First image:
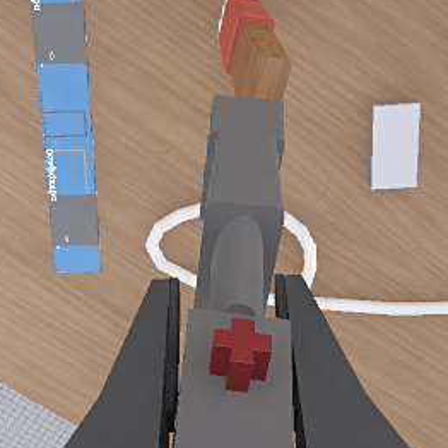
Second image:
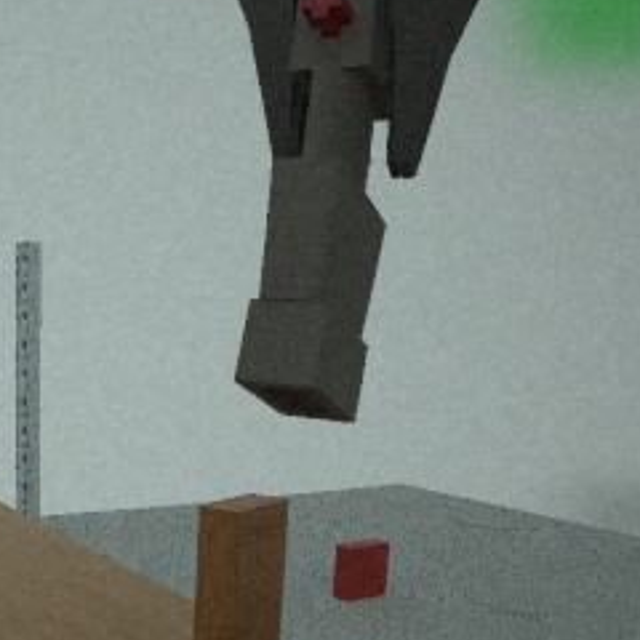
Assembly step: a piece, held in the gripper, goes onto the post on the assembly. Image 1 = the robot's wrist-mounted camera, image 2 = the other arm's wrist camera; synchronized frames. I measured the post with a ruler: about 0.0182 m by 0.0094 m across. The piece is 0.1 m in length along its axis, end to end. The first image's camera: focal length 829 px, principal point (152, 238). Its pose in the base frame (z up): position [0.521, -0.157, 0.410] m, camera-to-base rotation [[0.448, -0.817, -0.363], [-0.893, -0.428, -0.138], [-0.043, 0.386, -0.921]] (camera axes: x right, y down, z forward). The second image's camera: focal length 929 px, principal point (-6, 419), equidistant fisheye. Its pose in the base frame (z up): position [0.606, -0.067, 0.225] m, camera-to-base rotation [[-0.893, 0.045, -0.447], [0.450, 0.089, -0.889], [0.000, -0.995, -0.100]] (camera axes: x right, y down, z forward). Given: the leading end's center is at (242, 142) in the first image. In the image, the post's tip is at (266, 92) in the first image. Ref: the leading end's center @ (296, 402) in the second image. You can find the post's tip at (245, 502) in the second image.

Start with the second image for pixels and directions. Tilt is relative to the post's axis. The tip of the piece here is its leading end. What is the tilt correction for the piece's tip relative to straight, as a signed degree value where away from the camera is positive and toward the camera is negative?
+16°
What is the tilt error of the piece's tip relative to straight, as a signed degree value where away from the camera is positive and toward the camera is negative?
-16°
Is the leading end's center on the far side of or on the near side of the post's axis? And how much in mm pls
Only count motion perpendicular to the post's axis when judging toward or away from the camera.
far side, 5.3 mm
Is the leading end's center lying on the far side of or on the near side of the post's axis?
far side
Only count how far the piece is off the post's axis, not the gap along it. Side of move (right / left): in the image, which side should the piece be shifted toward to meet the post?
Left
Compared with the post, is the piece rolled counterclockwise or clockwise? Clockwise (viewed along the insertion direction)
counterclockwise
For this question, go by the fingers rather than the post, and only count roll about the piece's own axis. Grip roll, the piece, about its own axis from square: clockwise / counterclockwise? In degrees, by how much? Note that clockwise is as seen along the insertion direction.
clockwise, 8°
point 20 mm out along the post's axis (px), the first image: (273, 111)
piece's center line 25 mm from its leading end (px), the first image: (239, 205)
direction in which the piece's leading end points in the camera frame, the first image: [0.11, -0.66, 0.75]
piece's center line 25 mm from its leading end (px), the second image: (318, 282)
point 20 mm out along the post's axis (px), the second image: (248, 398)
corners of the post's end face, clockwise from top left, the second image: (197, 505), (250, 493), (290, 499), (238, 512)
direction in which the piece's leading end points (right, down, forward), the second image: [-0.24, 0.96, -0.12]
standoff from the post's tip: 18.9 mm
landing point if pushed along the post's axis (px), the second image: (293, 499)
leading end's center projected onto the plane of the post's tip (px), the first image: (238, 122)
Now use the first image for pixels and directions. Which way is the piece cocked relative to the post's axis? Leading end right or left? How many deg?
right, 4°
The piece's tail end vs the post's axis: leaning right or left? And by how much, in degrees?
left, 4°
